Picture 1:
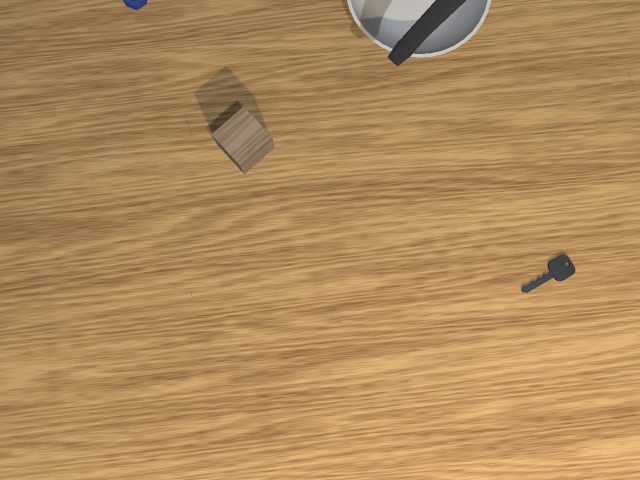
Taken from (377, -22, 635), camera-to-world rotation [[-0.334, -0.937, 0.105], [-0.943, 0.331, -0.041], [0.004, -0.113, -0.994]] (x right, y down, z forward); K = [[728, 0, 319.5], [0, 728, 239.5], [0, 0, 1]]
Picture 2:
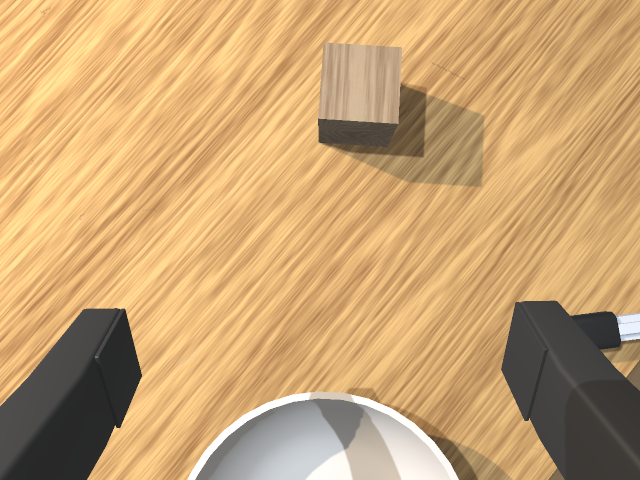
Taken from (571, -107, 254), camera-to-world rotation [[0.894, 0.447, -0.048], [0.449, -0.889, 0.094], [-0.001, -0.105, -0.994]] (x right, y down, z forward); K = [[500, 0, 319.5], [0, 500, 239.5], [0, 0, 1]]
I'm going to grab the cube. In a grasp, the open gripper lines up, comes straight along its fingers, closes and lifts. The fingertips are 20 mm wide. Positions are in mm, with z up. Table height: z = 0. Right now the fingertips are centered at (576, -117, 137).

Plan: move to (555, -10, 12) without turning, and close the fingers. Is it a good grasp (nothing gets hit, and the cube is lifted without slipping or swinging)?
Yes.

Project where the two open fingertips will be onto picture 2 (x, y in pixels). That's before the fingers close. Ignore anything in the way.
(292, 106) and (464, 103)

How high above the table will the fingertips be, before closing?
12 mm

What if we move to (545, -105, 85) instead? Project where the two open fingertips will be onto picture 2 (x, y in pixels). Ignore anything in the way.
(128, 254) and (381, 249)

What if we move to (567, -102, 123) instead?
(149, 272) and (476, 266)
